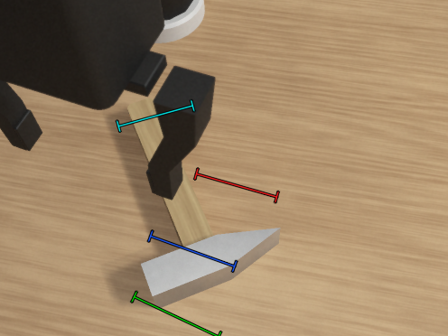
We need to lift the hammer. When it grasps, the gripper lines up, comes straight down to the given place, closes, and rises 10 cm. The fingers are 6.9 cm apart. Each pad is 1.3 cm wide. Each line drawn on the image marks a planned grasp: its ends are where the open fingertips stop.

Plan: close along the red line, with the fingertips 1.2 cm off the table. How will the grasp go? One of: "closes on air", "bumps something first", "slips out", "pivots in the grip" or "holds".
bumps something first
